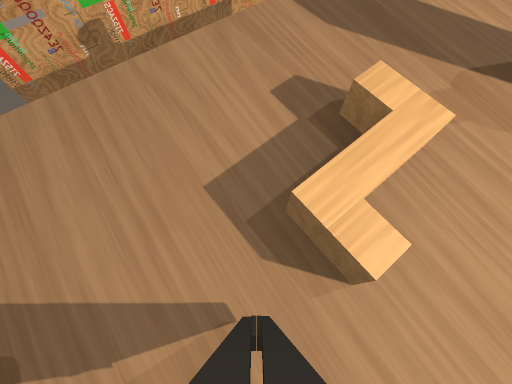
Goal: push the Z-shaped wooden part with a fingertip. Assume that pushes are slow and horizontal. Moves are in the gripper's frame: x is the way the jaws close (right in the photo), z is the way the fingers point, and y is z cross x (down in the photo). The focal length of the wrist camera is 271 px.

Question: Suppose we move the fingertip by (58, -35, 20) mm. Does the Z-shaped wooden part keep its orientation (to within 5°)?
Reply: No

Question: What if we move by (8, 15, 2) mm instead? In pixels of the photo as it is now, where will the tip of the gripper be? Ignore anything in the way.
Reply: (273, 348)

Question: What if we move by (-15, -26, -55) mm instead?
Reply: (200, 358)
